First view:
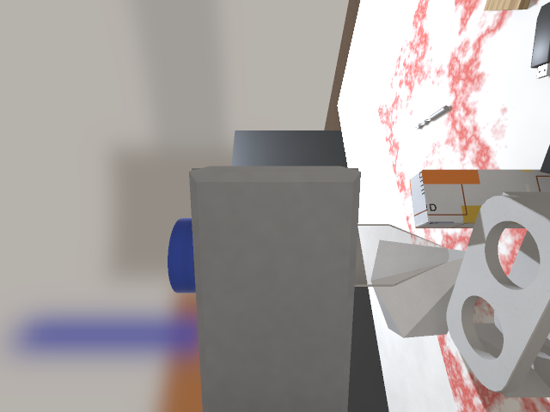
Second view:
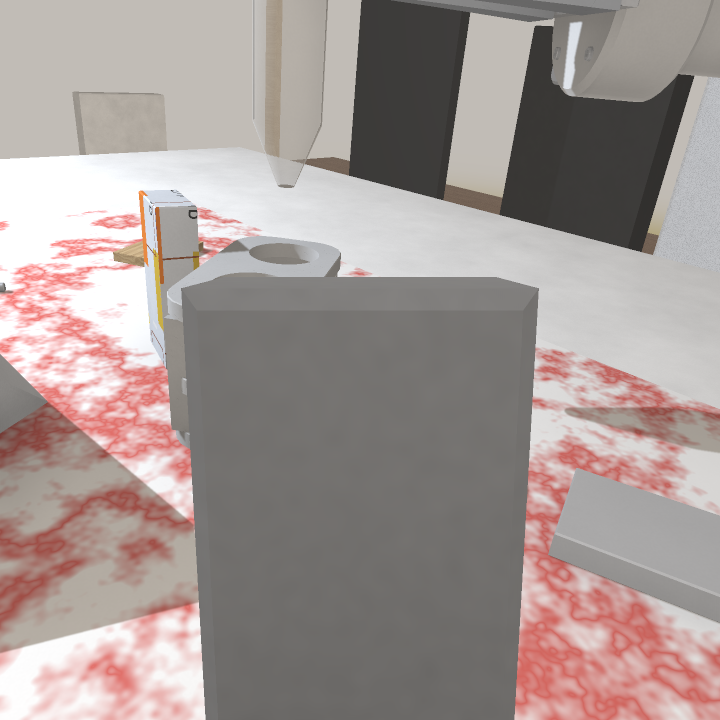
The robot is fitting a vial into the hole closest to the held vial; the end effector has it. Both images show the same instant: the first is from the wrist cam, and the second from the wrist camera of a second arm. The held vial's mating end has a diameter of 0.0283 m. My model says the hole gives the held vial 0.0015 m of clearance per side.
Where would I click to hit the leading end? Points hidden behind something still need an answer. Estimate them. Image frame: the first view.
(444,254)

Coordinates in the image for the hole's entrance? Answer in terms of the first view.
(509,254)

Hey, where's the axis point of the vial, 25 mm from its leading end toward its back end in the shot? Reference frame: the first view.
(390,254)

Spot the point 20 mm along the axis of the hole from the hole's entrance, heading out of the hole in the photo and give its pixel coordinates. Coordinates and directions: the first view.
(465,254)

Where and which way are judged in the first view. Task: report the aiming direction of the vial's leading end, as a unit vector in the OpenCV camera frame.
[1.00, 0.00, 0.00]

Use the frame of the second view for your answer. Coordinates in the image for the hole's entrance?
(284,253)

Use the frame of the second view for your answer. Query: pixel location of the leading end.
(285,186)

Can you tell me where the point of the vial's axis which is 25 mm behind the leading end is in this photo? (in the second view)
(287,124)

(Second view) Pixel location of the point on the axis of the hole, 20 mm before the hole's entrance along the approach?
(285,208)

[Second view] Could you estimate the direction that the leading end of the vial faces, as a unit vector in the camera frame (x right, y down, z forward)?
[-0.08, 0.89, 0.45]

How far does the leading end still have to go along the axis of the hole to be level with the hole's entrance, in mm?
29.6 mm

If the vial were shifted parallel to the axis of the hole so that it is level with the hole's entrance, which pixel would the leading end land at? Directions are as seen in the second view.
(284,253)

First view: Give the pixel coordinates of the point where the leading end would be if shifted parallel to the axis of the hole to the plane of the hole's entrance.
(508,254)
